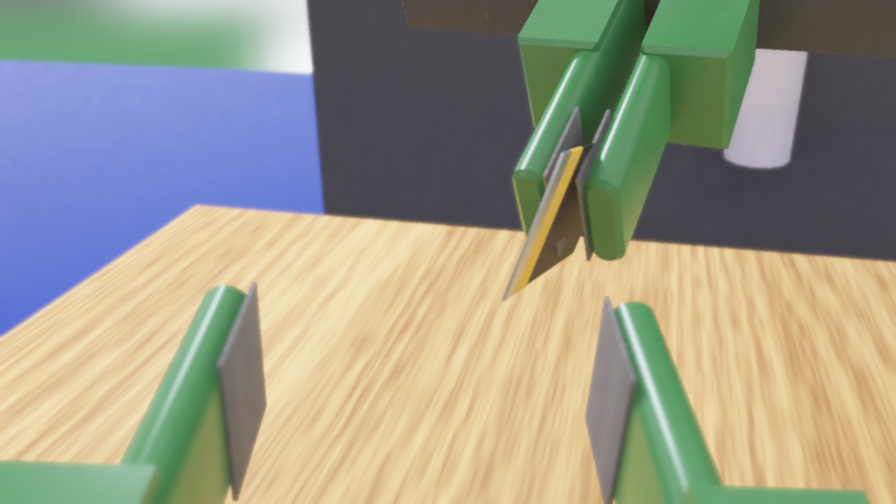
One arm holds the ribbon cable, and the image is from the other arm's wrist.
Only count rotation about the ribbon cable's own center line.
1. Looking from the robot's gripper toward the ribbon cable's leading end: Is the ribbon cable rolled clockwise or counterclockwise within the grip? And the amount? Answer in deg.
Counterclockwise, 16.8 degrees
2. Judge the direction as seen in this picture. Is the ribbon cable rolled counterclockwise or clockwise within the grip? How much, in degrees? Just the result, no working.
Clockwise, 16.8 degrees
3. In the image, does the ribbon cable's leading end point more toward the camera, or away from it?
Toward
